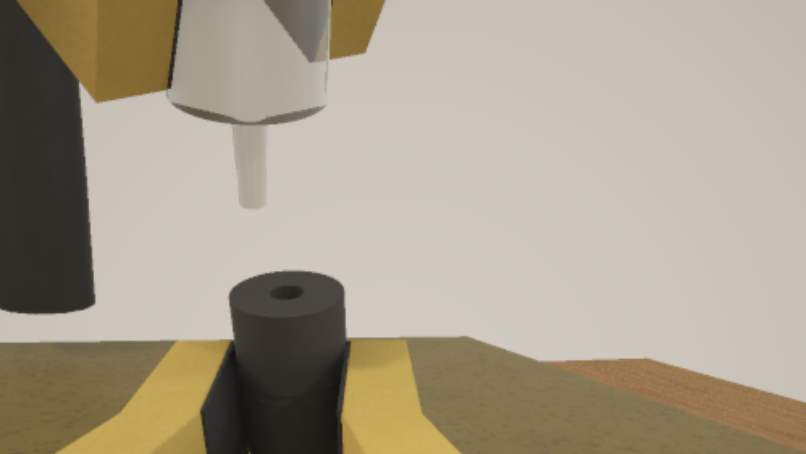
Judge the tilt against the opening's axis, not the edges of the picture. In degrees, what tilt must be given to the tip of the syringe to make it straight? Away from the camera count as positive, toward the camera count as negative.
-10.4°

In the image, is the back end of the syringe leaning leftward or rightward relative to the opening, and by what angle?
Rightward, 3.4°

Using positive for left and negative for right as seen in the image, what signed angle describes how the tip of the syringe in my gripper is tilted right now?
3.4°

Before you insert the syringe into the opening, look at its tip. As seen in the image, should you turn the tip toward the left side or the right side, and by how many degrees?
The right side, 3.4 degrees

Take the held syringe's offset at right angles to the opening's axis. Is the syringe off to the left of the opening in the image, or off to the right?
It's off to the left.

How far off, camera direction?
1.3 mm too close to the camera.
